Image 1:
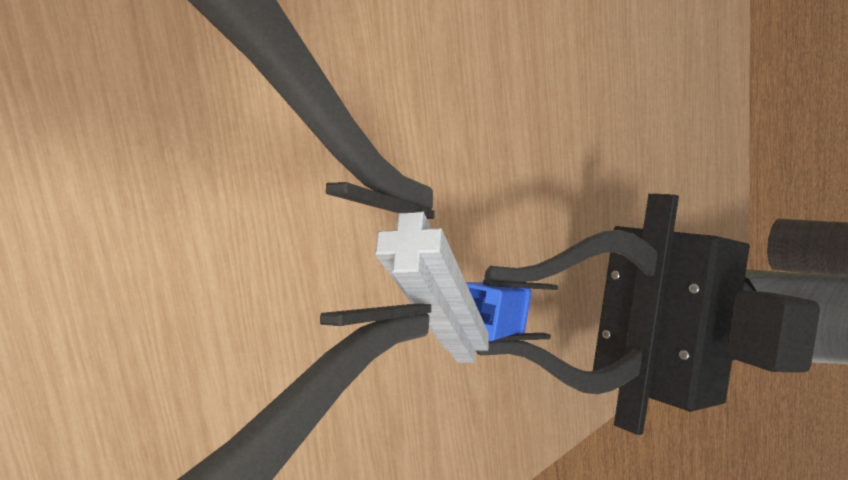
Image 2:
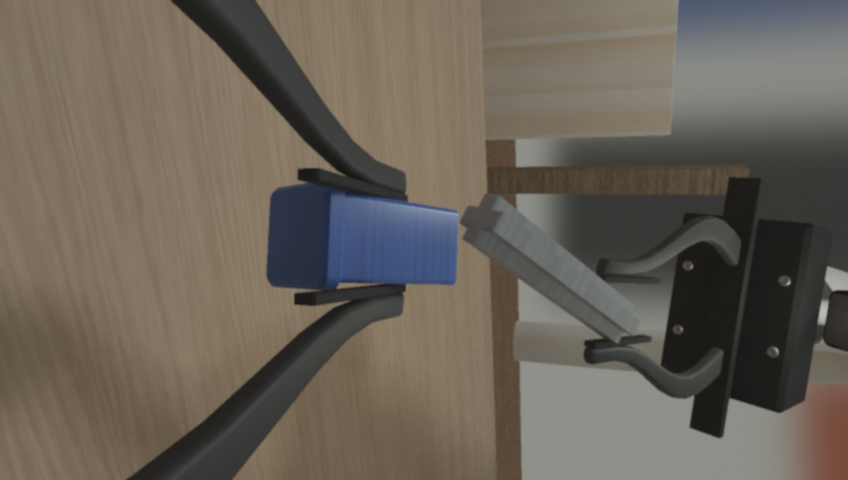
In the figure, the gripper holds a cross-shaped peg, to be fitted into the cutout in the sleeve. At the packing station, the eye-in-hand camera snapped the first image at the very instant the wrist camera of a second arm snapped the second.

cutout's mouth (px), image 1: [473, 310]
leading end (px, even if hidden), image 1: [467, 342]
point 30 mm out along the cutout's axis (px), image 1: [442, 314]
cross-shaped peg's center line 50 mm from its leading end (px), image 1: [436, 289]
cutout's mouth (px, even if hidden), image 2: [430, 247]
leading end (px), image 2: [479, 216]
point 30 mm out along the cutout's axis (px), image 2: [499, 253]
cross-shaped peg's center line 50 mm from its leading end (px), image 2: [576, 289]
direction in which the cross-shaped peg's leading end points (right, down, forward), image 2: [-0.68, -0.45, -0.57]
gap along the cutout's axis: 14 mm
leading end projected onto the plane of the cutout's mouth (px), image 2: [444, 211]
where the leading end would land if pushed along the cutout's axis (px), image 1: [480, 338]
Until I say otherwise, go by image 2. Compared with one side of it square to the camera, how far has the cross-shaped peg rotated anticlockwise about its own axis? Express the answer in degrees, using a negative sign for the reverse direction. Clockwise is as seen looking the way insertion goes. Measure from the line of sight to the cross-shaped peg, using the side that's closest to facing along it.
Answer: -16
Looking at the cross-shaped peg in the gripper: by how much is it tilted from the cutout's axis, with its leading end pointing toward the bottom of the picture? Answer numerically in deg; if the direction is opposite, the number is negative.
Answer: -22
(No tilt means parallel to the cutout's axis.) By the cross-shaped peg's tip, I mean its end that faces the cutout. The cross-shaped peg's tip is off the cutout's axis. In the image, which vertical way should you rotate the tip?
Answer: Down
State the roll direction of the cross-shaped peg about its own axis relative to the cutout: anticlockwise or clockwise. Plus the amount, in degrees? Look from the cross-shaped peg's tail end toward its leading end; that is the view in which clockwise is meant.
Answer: anticlockwise, 14 deg
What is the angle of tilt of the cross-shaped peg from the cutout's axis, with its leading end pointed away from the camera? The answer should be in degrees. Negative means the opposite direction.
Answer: +8
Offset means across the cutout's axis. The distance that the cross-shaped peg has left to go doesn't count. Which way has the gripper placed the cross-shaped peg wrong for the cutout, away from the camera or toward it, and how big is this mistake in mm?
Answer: Toward the camera, 3 mm.
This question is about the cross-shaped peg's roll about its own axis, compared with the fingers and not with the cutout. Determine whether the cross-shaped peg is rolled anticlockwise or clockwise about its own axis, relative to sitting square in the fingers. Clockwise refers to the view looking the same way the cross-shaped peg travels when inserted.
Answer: anticlockwise
